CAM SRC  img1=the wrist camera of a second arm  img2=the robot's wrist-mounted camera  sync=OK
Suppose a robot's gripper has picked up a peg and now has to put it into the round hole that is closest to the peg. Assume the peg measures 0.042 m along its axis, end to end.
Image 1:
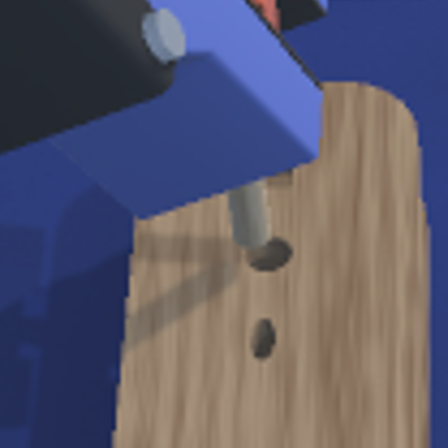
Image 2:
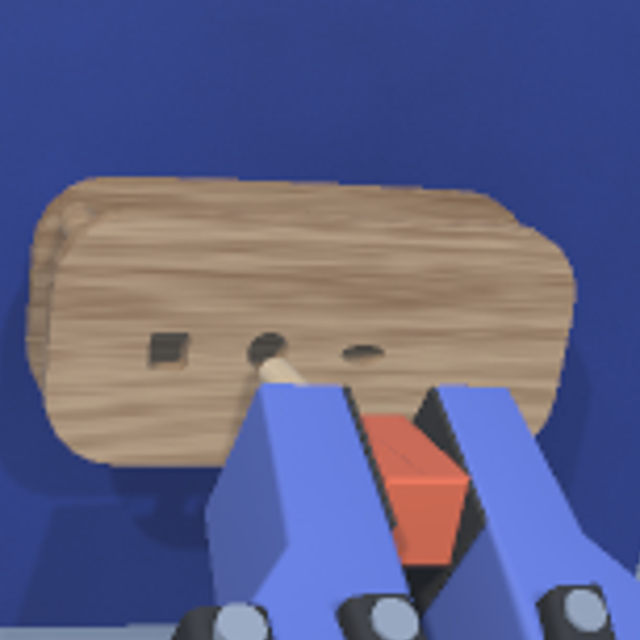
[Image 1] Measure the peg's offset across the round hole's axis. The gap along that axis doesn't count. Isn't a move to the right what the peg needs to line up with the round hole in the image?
Yes
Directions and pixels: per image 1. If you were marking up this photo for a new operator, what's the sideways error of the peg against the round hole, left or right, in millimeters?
Left, 1 mm
